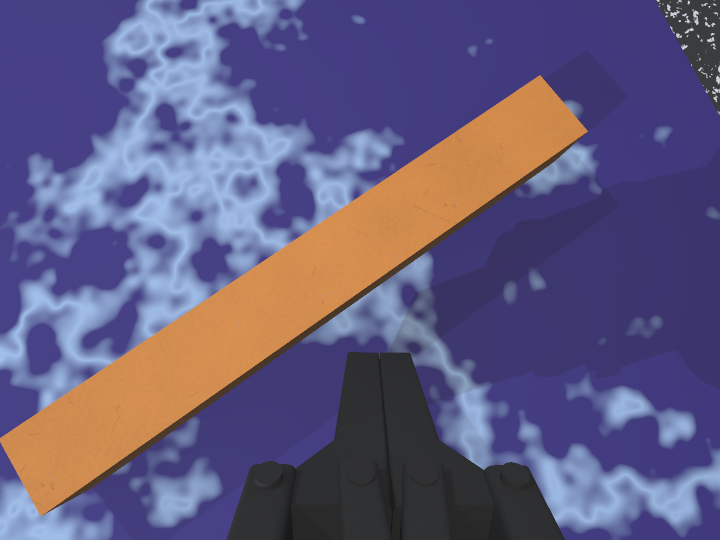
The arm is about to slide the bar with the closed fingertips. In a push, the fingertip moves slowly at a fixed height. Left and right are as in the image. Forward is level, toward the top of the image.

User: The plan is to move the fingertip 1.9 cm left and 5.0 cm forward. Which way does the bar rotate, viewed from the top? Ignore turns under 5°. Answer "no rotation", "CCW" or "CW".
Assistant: CCW

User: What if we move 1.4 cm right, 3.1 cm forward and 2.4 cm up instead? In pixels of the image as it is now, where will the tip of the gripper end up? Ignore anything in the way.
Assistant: (448, 255)
